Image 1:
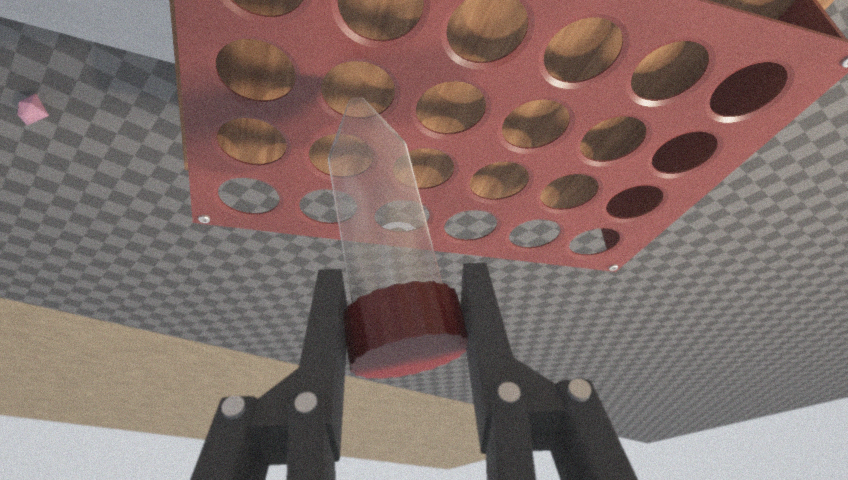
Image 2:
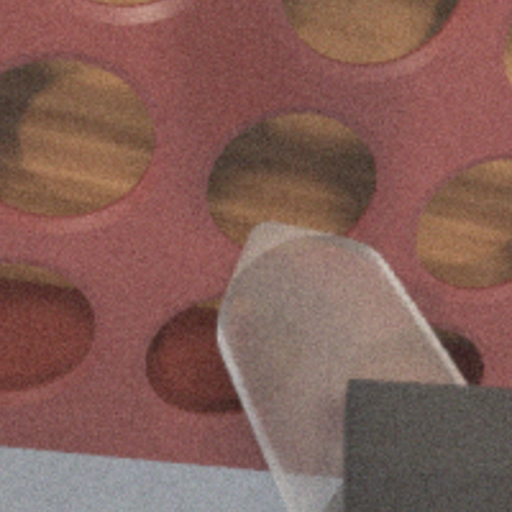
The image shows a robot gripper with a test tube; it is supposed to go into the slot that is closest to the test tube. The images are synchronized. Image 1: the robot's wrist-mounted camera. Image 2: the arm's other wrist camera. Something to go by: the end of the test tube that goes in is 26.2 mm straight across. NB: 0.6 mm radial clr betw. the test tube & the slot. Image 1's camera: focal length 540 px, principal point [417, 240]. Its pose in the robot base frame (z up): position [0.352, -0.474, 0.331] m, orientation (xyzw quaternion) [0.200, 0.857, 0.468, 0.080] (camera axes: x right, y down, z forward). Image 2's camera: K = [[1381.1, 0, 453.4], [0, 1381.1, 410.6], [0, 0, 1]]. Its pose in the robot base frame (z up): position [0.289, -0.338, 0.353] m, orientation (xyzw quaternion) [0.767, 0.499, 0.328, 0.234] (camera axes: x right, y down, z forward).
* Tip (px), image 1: [357, 103]
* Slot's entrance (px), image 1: [358, 93]
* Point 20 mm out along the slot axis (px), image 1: [357, 132]
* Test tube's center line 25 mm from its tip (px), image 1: [368, 160]
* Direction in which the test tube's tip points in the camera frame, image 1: [-0.21, -0.85, 0.48]
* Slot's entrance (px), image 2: [294, 192]
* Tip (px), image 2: [268, 240]
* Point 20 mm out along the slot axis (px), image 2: [319, 270]
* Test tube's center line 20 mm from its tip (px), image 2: [304, 306]
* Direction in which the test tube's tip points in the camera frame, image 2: [-0.35, -0.55, 0.75]
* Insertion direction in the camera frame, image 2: [-0.27, -0.69, 0.68]
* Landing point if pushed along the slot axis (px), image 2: [254, 193]
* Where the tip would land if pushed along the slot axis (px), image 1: [357, 79]
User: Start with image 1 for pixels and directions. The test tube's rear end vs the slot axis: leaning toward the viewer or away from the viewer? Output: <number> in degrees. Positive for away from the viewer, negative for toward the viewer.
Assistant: 3
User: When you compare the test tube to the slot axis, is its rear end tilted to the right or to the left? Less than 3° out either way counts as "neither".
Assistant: Right
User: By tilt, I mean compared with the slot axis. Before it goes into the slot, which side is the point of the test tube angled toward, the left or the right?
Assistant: It's angled toward the left.
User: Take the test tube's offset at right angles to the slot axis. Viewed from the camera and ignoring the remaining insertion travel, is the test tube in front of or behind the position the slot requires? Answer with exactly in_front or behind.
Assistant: in_front
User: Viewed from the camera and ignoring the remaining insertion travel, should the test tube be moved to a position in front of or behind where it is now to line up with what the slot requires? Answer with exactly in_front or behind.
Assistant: behind
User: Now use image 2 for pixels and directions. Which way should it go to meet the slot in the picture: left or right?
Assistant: Right
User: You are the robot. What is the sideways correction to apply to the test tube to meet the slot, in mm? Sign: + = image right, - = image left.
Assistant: +6 mm
